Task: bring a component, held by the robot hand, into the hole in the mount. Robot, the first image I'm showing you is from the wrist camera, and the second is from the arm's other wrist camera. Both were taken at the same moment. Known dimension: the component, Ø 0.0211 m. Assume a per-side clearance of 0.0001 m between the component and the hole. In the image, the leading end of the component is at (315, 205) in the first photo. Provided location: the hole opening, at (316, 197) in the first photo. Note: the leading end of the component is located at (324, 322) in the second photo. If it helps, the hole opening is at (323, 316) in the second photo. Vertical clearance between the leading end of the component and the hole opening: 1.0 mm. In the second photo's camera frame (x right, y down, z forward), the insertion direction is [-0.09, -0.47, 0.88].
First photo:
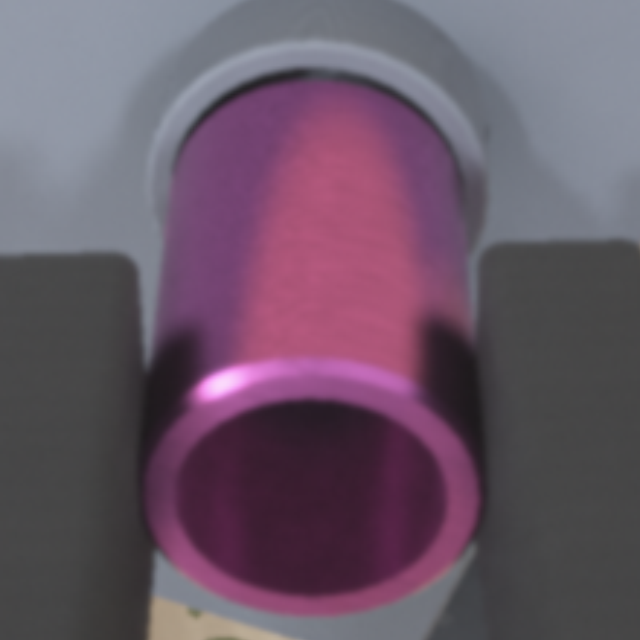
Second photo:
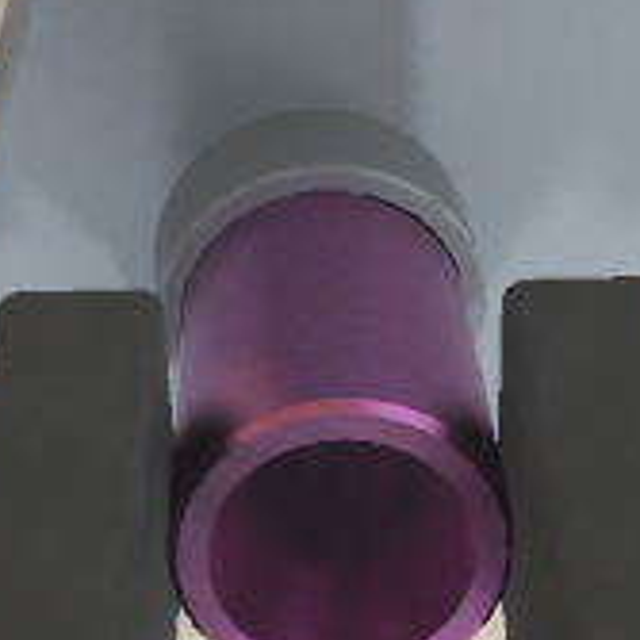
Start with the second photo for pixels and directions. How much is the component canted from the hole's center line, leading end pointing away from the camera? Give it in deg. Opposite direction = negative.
4
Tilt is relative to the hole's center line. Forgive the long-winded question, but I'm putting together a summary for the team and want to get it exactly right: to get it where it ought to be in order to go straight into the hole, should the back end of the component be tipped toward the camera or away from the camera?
Away
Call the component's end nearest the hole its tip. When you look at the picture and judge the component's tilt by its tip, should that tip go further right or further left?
The tip should go further left.
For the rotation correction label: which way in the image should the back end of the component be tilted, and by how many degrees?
Right, 2°
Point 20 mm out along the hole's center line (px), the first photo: (297, 361)
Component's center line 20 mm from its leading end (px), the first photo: (312, 388)
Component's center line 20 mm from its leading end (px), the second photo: (335, 466)
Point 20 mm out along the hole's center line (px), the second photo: (349, 475)
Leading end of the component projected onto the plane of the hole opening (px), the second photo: (323, 315)
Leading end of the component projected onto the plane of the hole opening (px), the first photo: (316, 197)
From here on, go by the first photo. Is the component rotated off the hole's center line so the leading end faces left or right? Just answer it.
Left
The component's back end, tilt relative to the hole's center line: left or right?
Right
